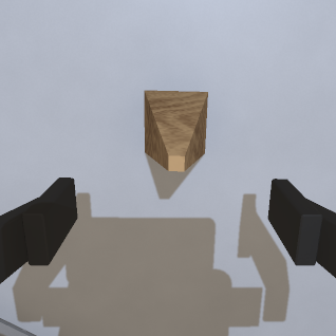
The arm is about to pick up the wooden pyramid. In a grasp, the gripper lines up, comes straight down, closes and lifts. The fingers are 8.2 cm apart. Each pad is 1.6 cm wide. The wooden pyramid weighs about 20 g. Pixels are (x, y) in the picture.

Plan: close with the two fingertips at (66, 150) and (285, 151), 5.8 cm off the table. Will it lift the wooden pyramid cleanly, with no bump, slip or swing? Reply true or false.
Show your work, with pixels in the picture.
Way in: clear.
The fingers overlap it by 1.9 cm from their tips.
Width at the pads: 1.1 cm
Once gripped, the pads press on it about 10° from head-on.
Weight: about 20 g
Center of mass: (175, 131), 0.0 cm horizontally from the middle of where it's gripped
The pads can hold that.
Answer: true
